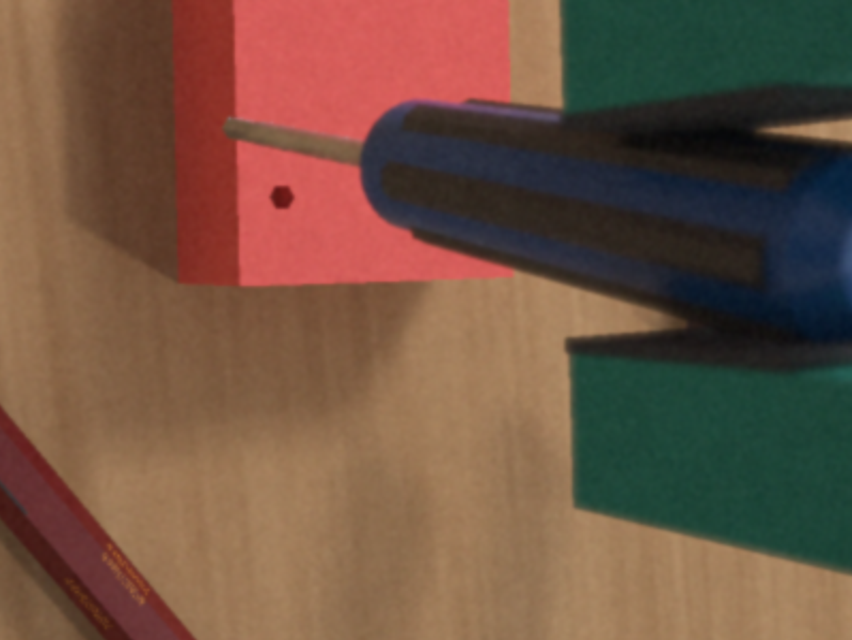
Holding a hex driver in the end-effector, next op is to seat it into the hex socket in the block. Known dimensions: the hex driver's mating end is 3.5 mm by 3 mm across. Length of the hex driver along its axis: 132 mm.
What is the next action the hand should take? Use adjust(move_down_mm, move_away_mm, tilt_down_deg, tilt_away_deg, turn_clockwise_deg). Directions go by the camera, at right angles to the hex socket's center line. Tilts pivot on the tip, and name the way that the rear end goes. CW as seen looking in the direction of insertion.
adjust(11.5, 10.3, -8, 2, 1)
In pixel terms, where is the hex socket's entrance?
(282, 197)
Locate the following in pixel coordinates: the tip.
(233, 128)
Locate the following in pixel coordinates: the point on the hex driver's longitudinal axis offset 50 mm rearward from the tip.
(386, 158)
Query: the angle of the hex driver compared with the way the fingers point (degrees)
9°
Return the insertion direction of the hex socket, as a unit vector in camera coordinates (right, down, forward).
[-0.59, 0.00, 0.81]
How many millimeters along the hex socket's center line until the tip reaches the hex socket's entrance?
10 mm
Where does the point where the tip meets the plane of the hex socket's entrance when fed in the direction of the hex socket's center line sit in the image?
(208, 132)
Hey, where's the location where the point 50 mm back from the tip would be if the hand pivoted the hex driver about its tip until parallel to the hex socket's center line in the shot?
(391, 97)
